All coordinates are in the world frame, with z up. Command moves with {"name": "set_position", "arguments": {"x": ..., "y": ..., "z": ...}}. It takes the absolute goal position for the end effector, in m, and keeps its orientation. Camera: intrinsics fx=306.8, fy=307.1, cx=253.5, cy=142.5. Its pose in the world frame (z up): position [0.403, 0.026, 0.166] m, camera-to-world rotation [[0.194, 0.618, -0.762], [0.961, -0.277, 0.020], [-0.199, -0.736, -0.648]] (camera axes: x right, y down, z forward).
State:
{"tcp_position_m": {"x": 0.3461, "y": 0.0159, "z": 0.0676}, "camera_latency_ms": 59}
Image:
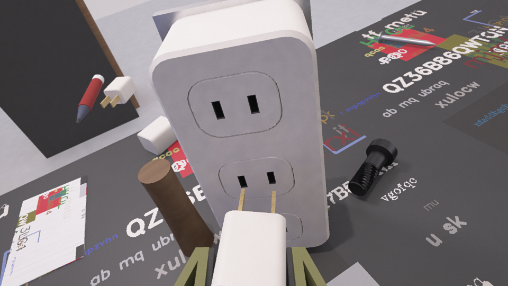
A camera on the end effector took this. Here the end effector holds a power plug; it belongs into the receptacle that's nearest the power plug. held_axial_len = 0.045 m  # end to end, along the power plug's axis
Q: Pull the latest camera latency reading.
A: 59 ms
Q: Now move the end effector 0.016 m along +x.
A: {"name": "set_position", "arguments": {"x": 0.3621, "y": 0.0159, "z": 0.0676}}
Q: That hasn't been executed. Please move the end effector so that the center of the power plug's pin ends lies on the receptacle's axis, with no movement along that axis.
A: {"name": "set_position", "arguments": {"x": 0.3460, "y": 0.0154, "z": 0.0684}}
